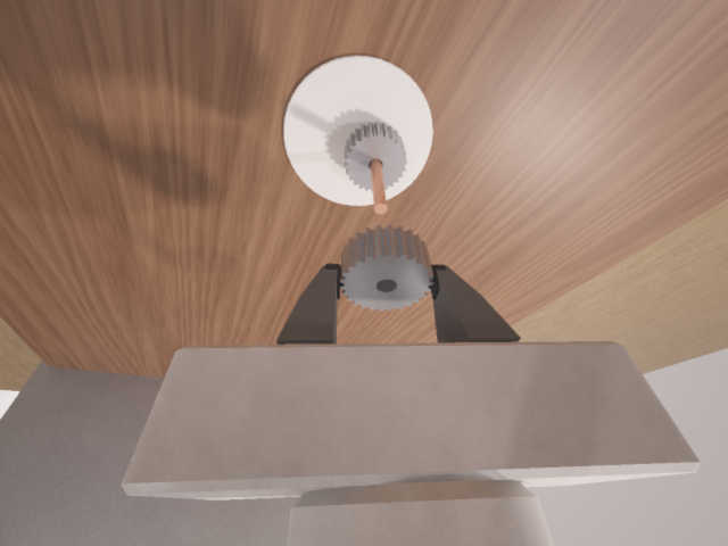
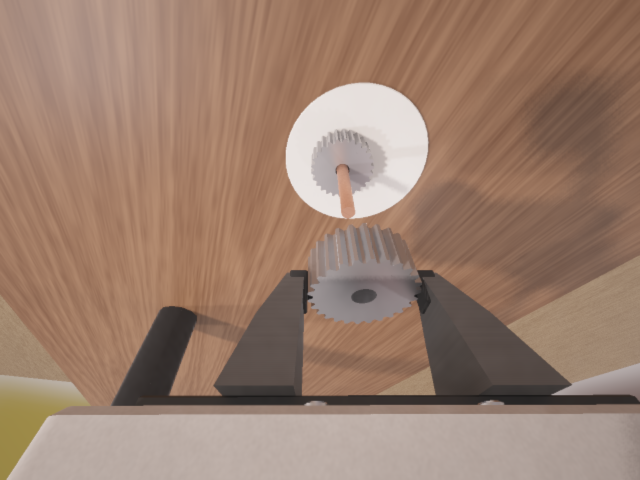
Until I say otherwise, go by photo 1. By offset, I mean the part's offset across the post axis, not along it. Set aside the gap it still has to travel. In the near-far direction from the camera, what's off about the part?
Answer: It's too far from the camera.

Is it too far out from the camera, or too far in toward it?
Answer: Too far out from the camera, 2 mm.

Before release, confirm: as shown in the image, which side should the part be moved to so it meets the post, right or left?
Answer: Right

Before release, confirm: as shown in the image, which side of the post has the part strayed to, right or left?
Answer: Left
